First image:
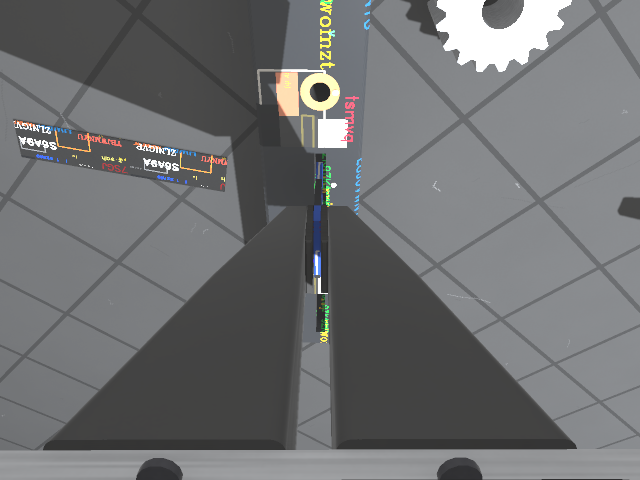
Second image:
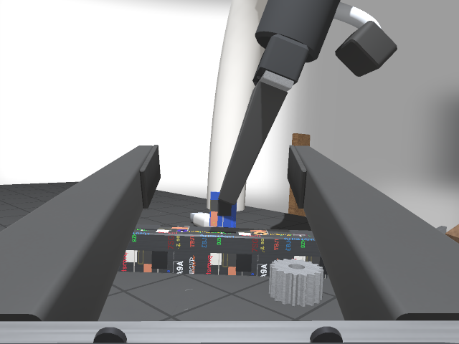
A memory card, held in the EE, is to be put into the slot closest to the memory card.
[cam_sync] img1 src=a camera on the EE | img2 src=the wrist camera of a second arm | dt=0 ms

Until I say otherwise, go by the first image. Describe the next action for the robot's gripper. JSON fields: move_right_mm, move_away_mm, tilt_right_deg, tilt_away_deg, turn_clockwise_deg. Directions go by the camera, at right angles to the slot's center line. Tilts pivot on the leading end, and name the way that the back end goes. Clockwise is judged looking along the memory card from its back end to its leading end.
{"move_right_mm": 0.0, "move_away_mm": 0.7, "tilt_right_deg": 0, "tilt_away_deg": 0, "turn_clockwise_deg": 0}
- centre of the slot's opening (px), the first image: (320, 184)
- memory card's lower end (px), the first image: (319, 190)
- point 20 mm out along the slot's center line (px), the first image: (318, 218)
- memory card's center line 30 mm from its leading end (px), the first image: (317, 246)
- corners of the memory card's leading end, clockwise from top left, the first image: (316, 161), (322, 161), (322, 216), (317, 216)
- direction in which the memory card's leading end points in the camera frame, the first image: [0.02, -0.66, 0.75]
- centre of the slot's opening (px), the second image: (221, 232)
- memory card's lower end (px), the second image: (222, 227)
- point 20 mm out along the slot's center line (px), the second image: (222, 210)
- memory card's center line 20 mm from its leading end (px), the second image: (223, 205)
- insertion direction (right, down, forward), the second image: [-0.04, 1.00, 0.07]
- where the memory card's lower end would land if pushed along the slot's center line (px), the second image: (222, 232)
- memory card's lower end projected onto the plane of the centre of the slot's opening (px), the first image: (320, 182)

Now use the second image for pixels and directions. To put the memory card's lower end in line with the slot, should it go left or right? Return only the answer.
left

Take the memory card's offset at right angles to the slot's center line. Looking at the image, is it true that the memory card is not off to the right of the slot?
No
